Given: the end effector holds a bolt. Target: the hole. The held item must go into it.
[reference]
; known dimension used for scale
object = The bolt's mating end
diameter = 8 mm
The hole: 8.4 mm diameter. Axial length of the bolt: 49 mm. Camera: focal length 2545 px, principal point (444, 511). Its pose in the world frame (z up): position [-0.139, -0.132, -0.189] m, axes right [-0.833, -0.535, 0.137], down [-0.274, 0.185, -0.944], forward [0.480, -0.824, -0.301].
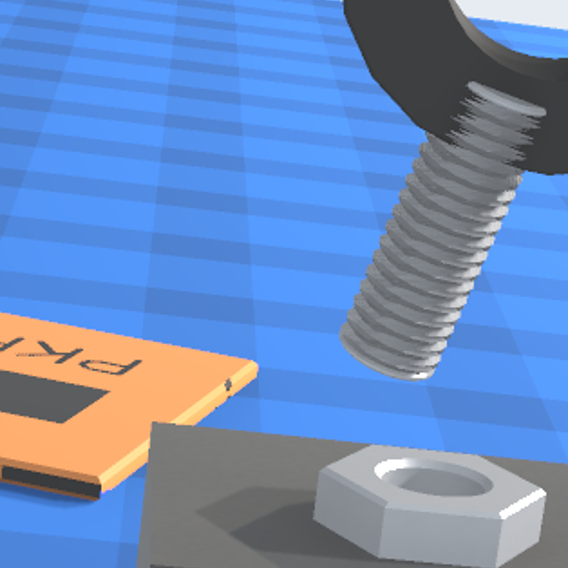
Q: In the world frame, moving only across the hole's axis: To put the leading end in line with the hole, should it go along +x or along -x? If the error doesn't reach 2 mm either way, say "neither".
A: neither

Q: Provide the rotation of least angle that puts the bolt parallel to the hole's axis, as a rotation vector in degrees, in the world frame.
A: [0, 18, 0]

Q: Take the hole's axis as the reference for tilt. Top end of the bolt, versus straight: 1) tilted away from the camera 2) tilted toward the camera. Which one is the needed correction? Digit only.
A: 1

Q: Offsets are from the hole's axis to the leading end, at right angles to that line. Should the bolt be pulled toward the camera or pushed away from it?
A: pushed

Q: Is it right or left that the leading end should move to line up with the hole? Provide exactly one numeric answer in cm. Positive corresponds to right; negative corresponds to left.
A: 0.50

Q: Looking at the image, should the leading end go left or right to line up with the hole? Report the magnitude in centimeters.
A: 0.50 cm right

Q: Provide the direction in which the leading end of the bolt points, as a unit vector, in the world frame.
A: [0.30, 0.00, -0.95]
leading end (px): (385, 354)
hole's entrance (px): (434, 477)
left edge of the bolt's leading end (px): (338, 335)
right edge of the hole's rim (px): (486, 484)
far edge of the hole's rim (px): (435, 462)
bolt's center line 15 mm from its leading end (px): (463, 180)
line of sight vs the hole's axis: 73°
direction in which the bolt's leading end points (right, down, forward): [-0.38, 0.82, 0.43]
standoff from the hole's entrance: 1.15 cm
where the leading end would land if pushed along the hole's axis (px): (366, 499)
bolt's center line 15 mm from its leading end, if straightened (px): (412, 157)
